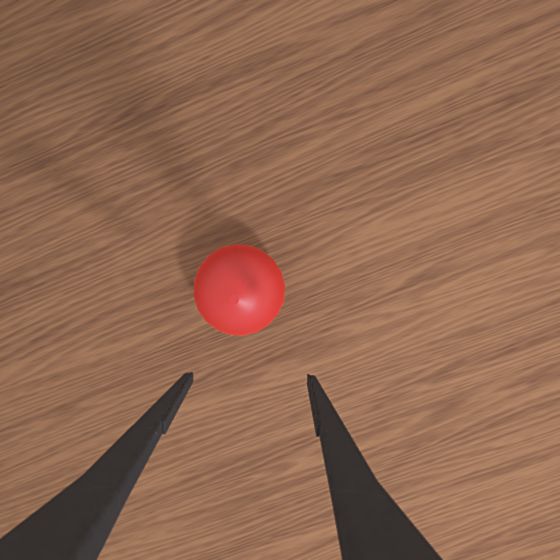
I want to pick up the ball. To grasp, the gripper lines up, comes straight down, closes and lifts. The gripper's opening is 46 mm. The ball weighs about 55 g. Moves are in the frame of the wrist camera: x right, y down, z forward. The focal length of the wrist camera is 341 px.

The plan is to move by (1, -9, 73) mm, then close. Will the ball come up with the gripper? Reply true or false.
false

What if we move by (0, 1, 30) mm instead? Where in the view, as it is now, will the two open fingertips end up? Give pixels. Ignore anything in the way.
(209, 362) and (302, 363)

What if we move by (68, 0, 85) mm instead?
(329, 339) and (399, 341)

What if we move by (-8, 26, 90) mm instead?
(215, 376) and (283, 378)

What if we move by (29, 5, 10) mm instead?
(265, 381) and (371, 383)

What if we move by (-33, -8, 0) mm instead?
(112, 356) and (226, 358)

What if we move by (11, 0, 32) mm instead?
(230, 358) and (323, 360)

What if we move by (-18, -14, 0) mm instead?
(148, 341) and (261, 343)

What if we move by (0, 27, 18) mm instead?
(203, 423) and (303, 425)
